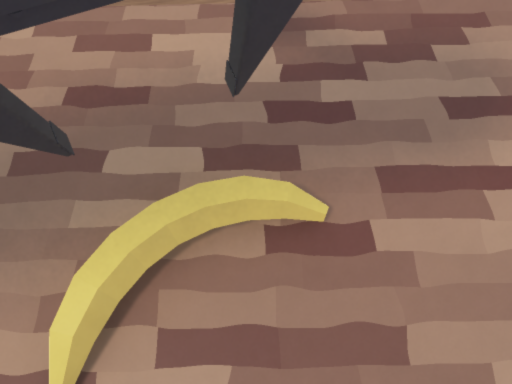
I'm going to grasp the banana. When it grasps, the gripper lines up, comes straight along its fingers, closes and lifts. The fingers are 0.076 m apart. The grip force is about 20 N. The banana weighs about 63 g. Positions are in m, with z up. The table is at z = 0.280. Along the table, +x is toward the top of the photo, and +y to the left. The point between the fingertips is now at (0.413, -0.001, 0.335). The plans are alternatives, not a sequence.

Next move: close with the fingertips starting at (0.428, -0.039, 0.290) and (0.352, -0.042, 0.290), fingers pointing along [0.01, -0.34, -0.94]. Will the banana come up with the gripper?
Yes

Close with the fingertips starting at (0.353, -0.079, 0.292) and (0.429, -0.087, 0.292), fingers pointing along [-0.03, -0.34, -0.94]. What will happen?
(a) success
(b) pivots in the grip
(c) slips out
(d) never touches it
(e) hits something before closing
c

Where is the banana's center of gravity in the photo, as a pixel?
(175, 238)

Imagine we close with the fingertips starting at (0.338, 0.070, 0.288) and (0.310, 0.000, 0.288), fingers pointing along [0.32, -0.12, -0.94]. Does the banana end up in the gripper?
Yes.

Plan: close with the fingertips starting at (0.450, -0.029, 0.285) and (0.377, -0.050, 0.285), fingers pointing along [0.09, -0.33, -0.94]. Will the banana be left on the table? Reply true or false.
false

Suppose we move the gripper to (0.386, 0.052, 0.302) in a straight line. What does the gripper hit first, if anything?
Nothing

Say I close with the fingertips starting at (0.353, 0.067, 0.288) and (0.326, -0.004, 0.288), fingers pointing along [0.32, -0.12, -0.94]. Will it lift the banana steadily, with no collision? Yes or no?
Yes

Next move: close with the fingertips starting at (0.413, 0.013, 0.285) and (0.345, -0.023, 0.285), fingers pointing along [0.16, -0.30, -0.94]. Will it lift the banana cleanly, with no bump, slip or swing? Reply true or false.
true

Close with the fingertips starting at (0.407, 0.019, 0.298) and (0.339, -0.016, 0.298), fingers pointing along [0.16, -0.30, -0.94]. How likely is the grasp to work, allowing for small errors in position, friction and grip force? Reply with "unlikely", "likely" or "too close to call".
too close to call

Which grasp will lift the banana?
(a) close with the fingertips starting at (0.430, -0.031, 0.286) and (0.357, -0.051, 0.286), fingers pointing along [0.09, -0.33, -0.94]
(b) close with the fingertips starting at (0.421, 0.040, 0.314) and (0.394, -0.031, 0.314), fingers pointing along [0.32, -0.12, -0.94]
(a)
